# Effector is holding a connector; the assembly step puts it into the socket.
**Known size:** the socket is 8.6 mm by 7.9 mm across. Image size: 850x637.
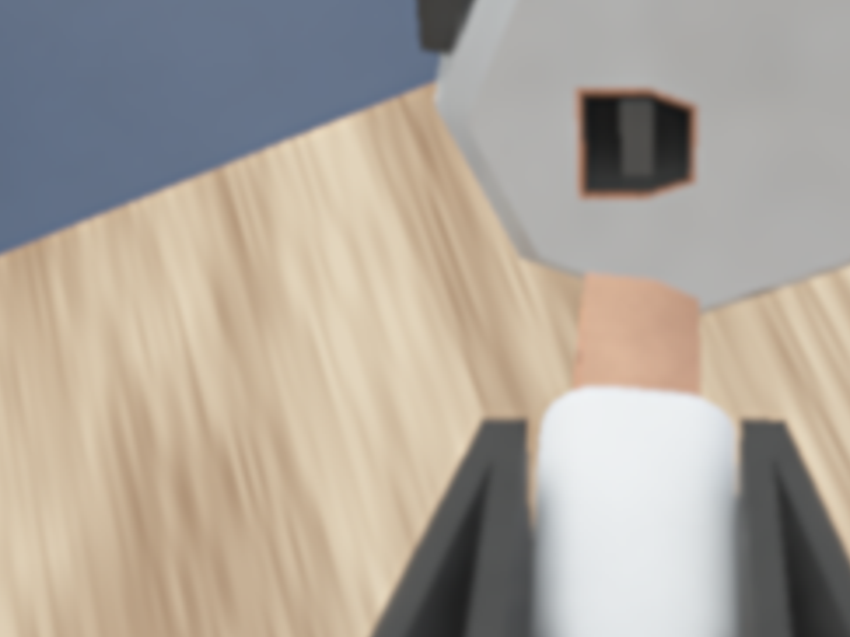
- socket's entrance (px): (636, 144)
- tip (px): (637, 326)
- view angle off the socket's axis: 33 deg
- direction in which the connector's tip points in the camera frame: [0.01, -0.71, 0.70]
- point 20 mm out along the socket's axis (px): (634, 317)
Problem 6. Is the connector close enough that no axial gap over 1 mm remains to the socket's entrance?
no
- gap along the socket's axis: 22.7 mm
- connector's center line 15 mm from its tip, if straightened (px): (634, 485)
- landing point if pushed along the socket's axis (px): (639, 127)
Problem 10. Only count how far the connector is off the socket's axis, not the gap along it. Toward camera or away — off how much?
1.4 mm toward the camera.
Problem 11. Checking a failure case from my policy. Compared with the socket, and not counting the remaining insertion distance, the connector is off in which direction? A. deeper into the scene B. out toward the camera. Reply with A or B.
B
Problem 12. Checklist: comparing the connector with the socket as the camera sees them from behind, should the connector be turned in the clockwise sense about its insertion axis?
No
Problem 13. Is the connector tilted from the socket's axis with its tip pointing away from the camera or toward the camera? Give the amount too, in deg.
0 deg
